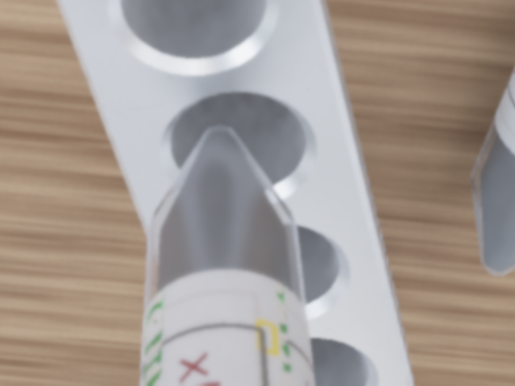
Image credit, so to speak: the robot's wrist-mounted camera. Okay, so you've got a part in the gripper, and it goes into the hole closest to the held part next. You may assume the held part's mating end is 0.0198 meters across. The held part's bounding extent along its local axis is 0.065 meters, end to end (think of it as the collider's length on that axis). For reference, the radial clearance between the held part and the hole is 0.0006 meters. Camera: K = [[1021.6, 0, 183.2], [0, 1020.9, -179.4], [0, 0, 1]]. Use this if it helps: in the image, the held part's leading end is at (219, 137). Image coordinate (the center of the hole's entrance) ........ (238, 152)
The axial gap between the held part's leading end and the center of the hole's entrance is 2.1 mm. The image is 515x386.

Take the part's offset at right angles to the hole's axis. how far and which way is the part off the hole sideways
2.7 mm left

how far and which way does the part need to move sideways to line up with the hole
2.7 mm right

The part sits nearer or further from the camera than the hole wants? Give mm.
Nearer, 5.0 mm.

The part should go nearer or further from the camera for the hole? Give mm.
Further, 5.0 mm.

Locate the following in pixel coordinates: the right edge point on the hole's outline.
(307, 150)

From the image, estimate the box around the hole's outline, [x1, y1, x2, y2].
[170, 99, 306, 201]

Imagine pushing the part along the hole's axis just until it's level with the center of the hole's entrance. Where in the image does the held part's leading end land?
(219, 127)

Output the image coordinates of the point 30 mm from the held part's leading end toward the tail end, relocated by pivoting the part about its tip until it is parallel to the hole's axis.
(225, 314)
